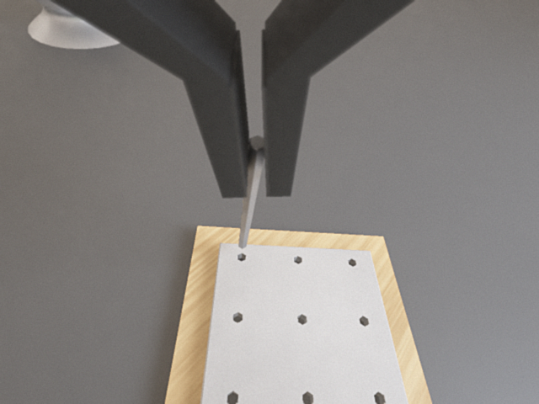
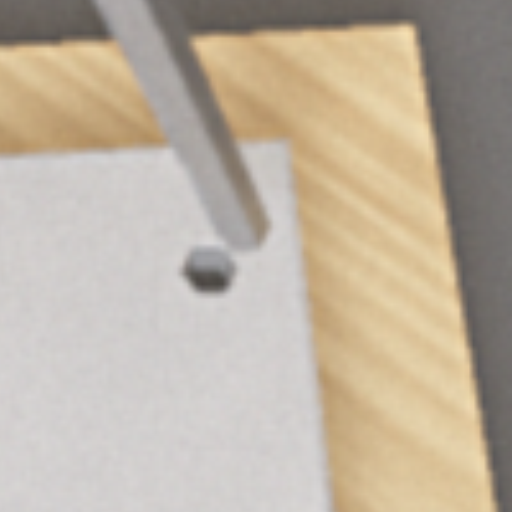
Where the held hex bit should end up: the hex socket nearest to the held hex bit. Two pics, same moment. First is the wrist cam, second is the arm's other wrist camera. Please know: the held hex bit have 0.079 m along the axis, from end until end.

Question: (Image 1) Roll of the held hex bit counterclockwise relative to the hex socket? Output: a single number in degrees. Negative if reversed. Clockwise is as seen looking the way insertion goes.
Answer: 1

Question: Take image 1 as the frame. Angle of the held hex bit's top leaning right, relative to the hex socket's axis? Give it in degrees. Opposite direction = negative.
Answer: 1

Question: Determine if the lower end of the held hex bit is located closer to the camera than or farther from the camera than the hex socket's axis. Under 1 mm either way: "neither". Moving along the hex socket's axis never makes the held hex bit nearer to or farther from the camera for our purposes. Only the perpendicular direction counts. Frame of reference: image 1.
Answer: Farther

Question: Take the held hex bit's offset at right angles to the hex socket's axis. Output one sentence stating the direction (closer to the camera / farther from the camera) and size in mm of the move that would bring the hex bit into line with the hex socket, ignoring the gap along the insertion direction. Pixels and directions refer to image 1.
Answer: Move it 2.3 mm closer to the camera.

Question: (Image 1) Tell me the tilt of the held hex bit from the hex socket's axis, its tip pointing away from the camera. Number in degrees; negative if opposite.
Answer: 13

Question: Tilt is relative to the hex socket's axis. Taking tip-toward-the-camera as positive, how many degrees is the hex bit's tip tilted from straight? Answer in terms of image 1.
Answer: -13 degrees

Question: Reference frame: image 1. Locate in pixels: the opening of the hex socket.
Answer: [241, 257]

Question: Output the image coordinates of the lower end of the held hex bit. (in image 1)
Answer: [242, 244]

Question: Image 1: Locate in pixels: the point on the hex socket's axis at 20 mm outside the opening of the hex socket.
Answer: [243, 235]

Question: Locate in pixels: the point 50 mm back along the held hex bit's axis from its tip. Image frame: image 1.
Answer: [249, 198]

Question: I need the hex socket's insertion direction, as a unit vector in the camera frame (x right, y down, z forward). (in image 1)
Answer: [-0.11, 0.62, 0.77]

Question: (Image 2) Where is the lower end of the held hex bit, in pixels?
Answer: [244, 230]

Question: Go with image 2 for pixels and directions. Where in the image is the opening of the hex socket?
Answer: [209, 269]

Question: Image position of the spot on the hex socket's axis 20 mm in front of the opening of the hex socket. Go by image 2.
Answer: [222, 166]

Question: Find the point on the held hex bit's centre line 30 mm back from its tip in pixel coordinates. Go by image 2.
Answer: [167, 67]

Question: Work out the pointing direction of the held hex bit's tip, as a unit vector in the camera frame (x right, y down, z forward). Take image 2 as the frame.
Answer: [0.23, 0.48, 0.85]

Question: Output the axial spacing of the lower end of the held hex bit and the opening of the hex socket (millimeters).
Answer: 7.9 mm

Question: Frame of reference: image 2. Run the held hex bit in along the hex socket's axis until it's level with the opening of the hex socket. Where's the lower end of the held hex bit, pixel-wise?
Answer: [238, 267]

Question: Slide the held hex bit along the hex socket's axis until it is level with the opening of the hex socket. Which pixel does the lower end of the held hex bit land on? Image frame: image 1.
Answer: [241, 252]

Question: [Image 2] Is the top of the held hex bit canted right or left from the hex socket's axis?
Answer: Left
